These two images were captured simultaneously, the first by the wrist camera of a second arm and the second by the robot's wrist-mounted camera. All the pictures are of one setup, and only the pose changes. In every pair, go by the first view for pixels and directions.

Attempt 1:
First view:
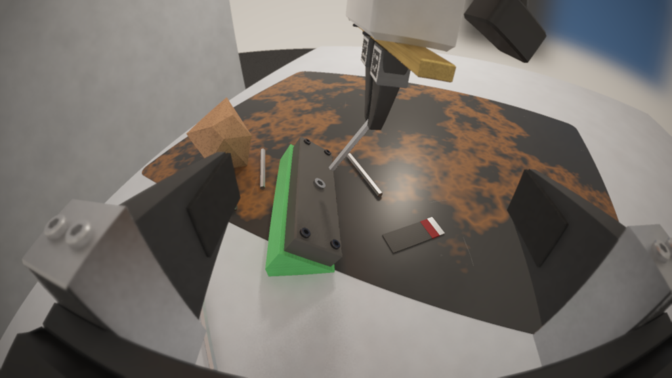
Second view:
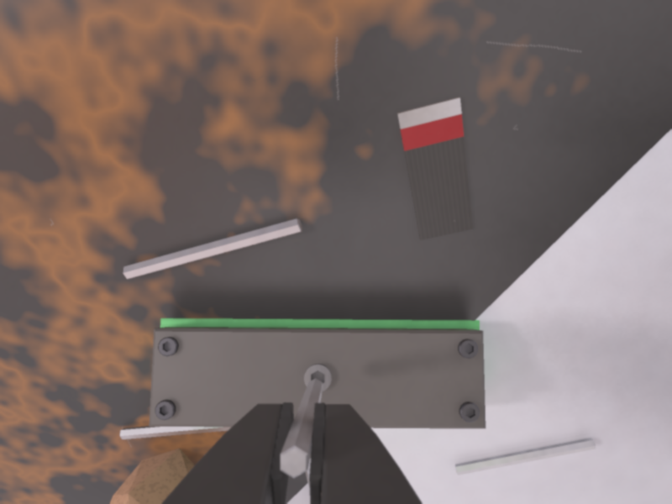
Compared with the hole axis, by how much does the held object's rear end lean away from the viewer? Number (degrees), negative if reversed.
0
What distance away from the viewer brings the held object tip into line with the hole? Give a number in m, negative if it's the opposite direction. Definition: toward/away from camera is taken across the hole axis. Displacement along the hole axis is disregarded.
0.000
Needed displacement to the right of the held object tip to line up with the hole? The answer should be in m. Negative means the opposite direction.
0.000
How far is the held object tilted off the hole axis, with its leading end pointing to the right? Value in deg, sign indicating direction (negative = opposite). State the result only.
0
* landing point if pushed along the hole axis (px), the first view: [320, 182]
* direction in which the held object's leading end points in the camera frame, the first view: [-0.57, 0.65, 0.50]
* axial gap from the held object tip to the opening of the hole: 0.013 m

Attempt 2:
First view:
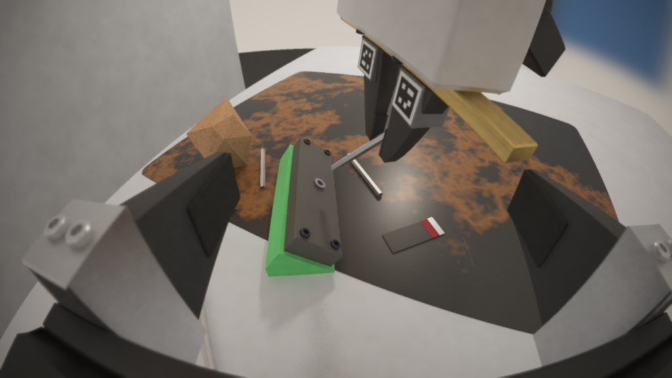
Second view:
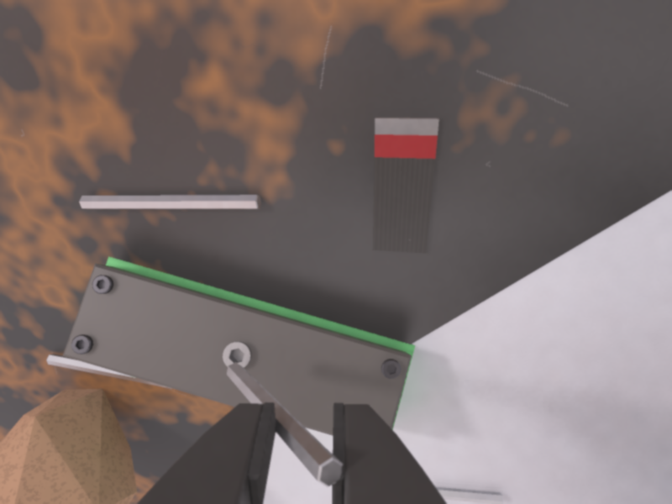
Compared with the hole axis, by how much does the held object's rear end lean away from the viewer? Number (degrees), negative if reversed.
-25
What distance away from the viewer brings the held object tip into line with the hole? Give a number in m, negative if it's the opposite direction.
0.004
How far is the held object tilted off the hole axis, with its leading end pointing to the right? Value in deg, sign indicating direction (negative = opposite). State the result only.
-11
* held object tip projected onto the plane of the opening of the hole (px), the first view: [319, 185]
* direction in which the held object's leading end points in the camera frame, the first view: [-0.54, 0.28, 0.79]
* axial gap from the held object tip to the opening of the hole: 0.016 m

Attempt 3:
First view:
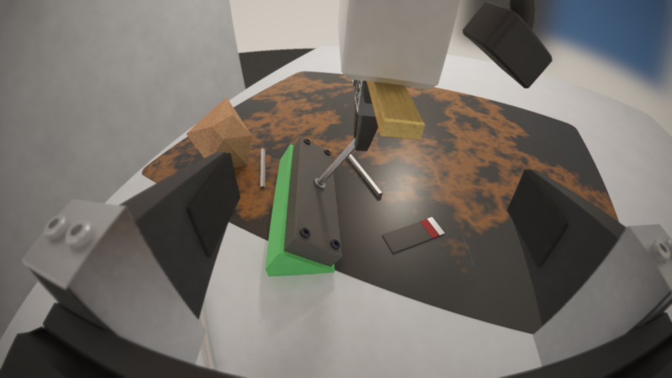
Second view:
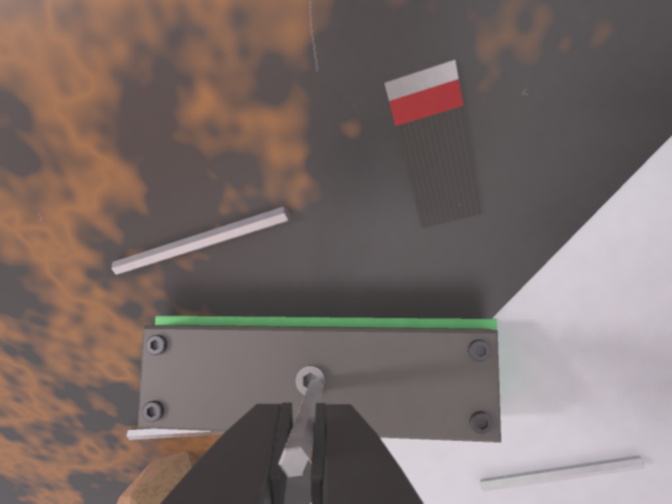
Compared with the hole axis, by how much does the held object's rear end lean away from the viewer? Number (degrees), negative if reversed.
-6
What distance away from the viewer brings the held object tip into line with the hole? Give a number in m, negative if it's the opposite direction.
0.002
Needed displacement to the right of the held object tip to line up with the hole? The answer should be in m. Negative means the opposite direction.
0.000
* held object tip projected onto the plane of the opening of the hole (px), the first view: [318, 183]
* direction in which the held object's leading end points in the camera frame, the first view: [-0.57, 0.58, 0.58]
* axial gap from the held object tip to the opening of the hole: 0.002 m
